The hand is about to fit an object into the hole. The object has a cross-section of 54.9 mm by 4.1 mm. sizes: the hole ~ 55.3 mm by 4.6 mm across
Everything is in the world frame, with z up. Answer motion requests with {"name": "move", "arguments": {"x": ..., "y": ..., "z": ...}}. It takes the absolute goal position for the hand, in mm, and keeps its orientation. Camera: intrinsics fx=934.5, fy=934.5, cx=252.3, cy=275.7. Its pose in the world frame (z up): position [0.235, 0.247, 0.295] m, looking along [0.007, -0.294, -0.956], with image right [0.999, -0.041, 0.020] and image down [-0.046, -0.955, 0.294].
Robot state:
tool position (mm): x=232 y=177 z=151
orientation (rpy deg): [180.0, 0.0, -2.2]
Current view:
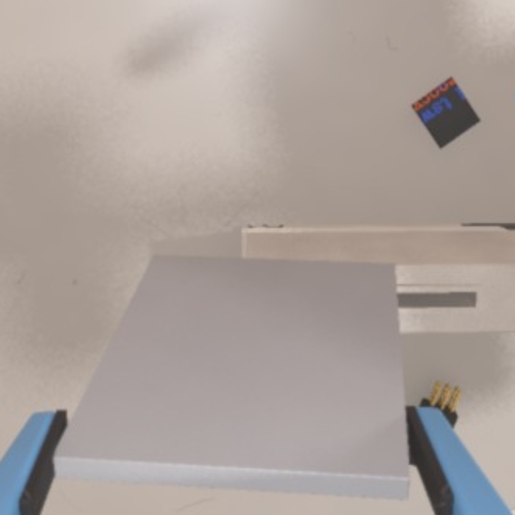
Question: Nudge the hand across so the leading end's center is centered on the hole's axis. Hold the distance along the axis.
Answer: {"name": "move", "arguments": {"x": 263, "y": 152, "z": 151}}
